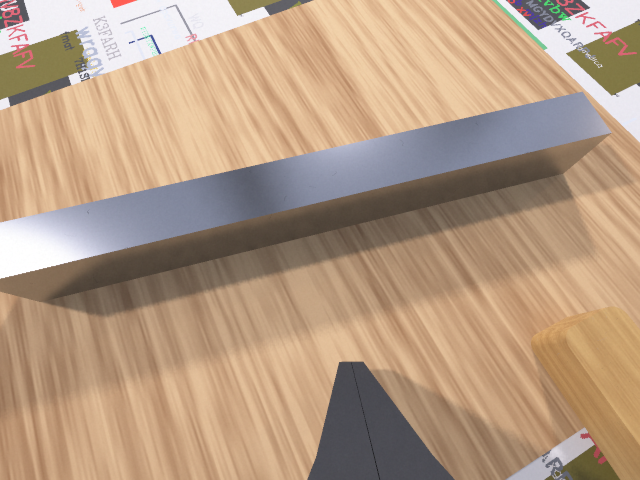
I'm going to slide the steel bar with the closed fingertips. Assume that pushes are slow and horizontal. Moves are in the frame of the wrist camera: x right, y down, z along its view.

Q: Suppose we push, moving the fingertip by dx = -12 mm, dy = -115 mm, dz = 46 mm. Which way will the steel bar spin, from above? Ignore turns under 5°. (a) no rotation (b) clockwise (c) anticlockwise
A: c

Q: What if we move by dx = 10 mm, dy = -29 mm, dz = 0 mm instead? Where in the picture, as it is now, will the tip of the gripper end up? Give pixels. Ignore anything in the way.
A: [378, 288]

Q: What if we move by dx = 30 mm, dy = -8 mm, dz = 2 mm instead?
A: [428, 343]

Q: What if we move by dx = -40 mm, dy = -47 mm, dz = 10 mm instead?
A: [249, 239]
